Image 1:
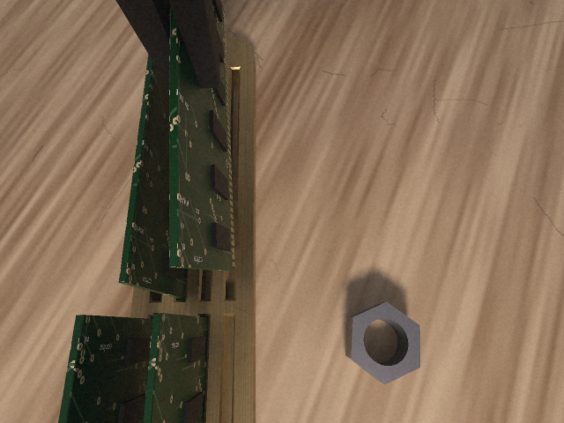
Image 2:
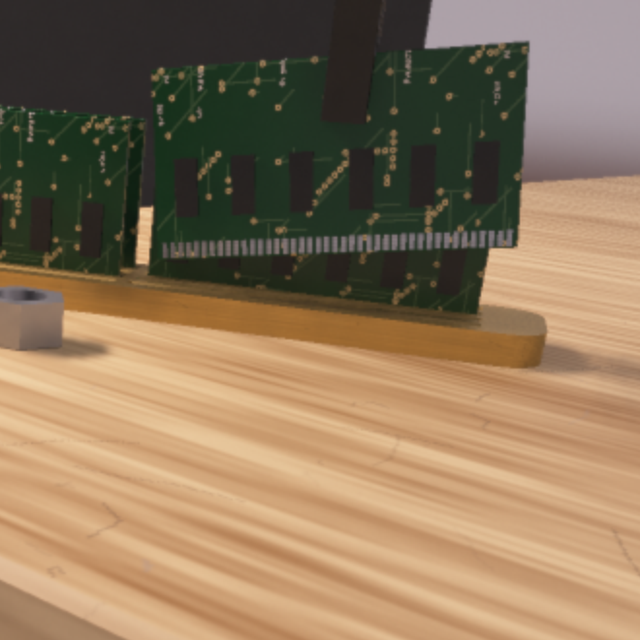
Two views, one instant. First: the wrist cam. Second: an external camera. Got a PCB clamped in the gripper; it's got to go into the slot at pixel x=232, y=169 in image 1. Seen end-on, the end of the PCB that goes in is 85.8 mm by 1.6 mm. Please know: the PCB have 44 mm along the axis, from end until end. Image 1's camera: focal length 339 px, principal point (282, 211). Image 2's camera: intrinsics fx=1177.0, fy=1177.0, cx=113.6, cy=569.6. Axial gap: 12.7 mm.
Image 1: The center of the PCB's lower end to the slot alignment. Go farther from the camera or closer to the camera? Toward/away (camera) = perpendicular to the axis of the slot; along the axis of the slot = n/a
closer
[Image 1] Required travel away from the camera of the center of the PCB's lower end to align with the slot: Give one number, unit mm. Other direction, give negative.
-6
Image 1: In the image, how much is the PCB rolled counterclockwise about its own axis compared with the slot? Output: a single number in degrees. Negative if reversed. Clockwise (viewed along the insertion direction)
2
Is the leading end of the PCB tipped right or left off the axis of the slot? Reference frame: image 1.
right
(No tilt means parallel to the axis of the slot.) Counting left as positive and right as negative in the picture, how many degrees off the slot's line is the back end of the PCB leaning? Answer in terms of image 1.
6°
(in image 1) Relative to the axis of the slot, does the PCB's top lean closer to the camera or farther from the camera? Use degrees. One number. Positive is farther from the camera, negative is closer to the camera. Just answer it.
-7
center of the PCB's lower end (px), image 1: (227, 133)
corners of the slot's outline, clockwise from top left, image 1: (231, 70), (238, 70), (233, 295), (225, 295)
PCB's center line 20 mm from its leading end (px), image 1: (209, 102)
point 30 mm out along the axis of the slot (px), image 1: (214, 119)
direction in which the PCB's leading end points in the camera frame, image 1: [0.08, 0.19, 0.98]
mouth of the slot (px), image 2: (298, 302)
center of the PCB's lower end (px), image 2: (331, 253)
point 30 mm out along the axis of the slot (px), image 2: (315, 176)
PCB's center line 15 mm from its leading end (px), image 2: (332, 188)
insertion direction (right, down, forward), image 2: [-0.07, 0.91, 0.40]
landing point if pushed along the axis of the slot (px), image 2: (324, 306)
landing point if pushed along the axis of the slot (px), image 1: (234, 153)
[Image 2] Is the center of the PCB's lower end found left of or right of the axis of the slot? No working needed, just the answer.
right
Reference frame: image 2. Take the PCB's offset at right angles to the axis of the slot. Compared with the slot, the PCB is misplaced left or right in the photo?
Right
